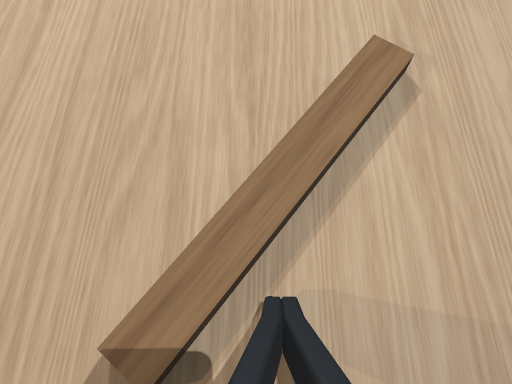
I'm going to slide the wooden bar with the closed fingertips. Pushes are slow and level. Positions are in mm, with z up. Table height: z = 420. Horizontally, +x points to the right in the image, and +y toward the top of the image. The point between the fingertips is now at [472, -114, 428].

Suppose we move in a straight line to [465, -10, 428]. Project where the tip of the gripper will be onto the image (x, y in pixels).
[265, 149]

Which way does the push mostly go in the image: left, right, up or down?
up

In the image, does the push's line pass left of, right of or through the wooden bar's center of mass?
Left of it

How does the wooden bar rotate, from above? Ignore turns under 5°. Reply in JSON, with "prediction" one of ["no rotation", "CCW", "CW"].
{"prediction": "CW"}

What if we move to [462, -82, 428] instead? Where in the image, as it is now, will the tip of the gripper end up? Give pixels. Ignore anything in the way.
[262, 257]
